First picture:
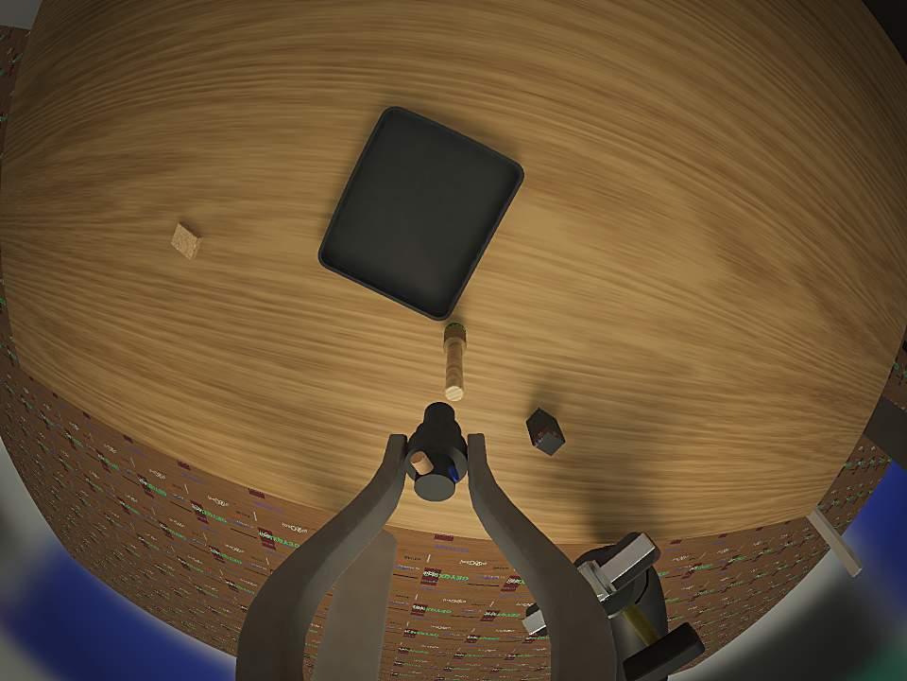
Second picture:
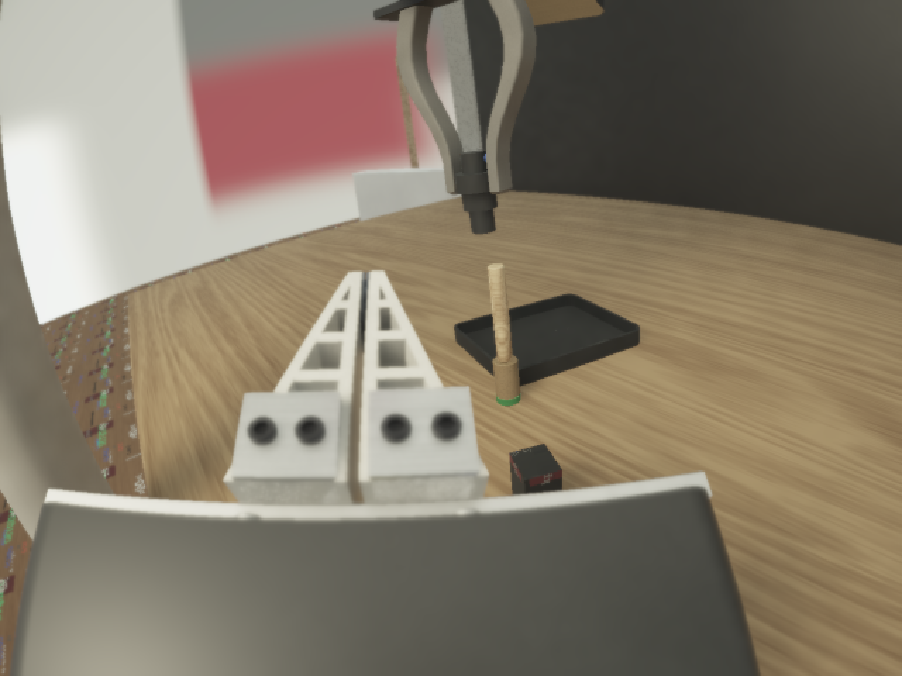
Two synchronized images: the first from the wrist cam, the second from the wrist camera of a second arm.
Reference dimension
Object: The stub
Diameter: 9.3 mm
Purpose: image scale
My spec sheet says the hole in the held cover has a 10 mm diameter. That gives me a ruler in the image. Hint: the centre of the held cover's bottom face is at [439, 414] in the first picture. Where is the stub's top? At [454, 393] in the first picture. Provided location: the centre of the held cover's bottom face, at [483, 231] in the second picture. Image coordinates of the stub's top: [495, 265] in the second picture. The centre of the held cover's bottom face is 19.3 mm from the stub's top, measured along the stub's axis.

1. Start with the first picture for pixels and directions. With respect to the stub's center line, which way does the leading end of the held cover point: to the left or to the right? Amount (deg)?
0°

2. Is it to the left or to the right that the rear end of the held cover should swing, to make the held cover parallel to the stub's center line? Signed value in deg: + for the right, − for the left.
0

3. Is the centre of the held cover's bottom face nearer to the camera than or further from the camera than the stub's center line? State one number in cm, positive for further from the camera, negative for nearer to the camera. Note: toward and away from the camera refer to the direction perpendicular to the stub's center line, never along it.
0.0

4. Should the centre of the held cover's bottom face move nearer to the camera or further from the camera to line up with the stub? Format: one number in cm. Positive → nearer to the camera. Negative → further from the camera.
0.0

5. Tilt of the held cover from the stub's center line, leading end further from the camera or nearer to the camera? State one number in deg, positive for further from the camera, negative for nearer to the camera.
-2
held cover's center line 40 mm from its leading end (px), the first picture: [435, 480]
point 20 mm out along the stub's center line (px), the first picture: [453, 416]
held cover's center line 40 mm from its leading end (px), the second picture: [473, 159]
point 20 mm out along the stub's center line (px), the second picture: [492, 230]
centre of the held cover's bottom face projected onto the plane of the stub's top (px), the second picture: [487, 264]
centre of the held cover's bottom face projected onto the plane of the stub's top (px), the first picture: [441, 392]

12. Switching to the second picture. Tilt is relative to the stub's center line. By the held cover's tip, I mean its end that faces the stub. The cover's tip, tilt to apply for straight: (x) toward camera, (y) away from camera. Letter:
x

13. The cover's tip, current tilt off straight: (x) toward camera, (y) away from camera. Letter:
y
